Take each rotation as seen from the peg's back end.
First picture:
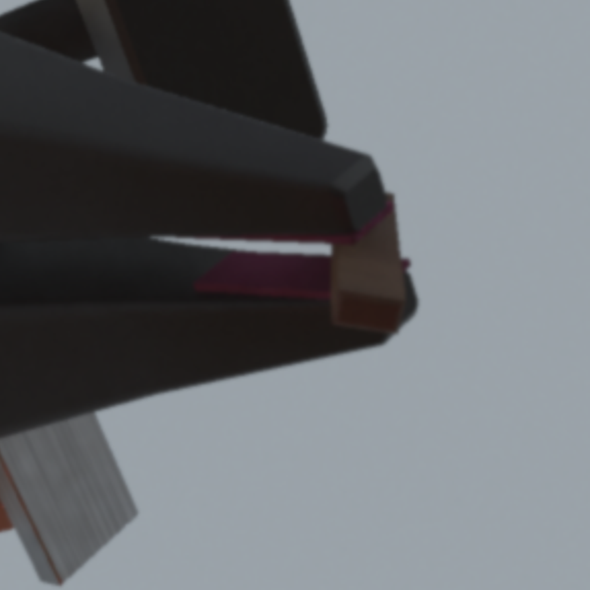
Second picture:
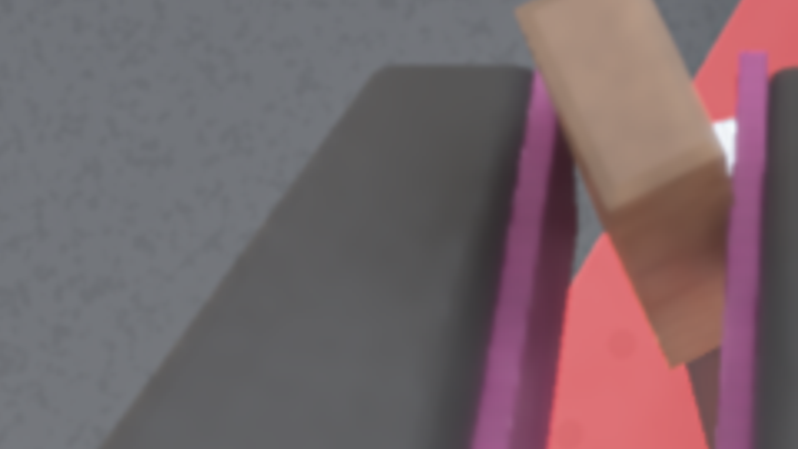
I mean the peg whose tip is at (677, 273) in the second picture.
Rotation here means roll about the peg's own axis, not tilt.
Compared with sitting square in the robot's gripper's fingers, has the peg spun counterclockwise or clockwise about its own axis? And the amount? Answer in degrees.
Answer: Counterclockwise, 27°
